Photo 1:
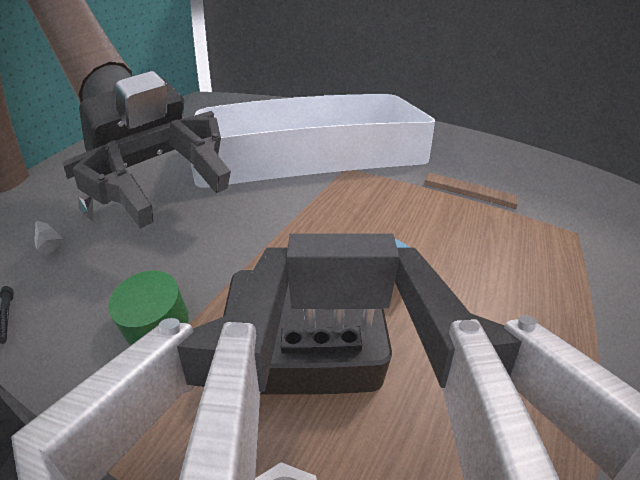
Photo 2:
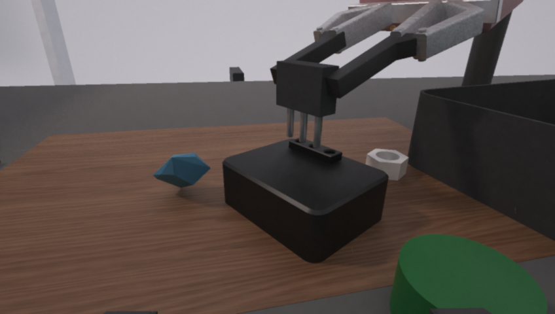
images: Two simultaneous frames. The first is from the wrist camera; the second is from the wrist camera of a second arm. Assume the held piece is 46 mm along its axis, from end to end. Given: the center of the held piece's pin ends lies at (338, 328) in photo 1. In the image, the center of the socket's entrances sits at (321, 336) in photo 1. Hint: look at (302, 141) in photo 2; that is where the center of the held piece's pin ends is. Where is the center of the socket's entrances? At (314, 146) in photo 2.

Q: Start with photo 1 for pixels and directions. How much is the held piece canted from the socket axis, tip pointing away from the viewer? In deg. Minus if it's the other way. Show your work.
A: If it were straight, the held piece would be seen about 37° from end-on
It's seen about 37° from end-on
Its rear end leans 37 - 37 = 0°
Final answer: 0

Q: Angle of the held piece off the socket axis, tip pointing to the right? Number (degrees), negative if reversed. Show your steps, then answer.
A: Tip at (338, 328)
30 mm back along its center line: (341, 279)
If it were straight, that would be at (341, 279)
The difference has a component of 0.0 px to the left
At about 2.71 px/mm, that's 0.0 / 2.71 = 0.0 mm
Its rear end leans asin(0.0 / 30) = 0° that way
Final answer: 0

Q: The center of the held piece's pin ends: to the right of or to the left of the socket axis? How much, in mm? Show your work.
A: Tip at (338, 328), socket at (321, 336)
Gap along the axis ≈ 1.8 mm
Pushed straight in, it lands at (337, 330)
Its miss has a component of 16.5 px to the right
Scale that way ≈ 2.32 px/mm
Offset = 16.5 / 2.32 = 7.1 mm
Final answer: Right, 7.1 mm

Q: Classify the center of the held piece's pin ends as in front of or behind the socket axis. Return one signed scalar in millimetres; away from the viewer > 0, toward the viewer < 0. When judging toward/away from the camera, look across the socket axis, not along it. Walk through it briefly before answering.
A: Photo 1: tip at (338, 328), socket at (321, 336)
Photo 2: tip at (302, 141), socket at (314, 146)
Let g be the gap along the axis, d the offset away from photo 1's camera, and s the offset to the right in photo 1
s ≈ 7.1 mm
In photo 1 it looks 3.5 mm out along the axis: 0.58 g + 0.81 d - 0.03 s = 3.5
In photo 2 it looks 2.6 mm out along the axis: 0.94 g - 0.25 d + 0.25 s = 2.6
Solving: g = 1.8 mm, d = 3.3 mm
Final answer: 3.3
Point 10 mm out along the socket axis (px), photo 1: (321, 322)
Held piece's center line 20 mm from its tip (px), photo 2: (304, 109)
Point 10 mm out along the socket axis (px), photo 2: (315, 130)
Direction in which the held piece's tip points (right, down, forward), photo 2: [-0.01, 0.91, 0.40]
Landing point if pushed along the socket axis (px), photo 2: (302, 143)

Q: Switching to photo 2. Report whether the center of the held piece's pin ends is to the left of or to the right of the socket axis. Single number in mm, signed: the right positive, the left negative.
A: -7.4
